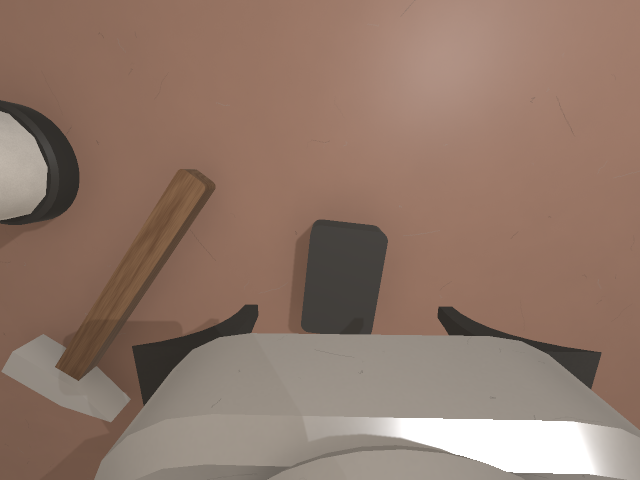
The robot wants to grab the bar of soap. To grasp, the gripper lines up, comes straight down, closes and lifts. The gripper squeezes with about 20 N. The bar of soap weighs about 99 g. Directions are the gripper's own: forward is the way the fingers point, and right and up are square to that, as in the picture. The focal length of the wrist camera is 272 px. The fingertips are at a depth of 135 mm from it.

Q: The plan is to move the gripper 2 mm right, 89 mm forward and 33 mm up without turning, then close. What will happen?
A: A finger catches its edge, and pushes it aside.

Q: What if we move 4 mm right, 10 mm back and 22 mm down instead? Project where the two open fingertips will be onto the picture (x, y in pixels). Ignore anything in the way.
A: (264, 361) and (449, 363)

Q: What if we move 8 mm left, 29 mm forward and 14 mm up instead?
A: (256, 263) and (407, 264)
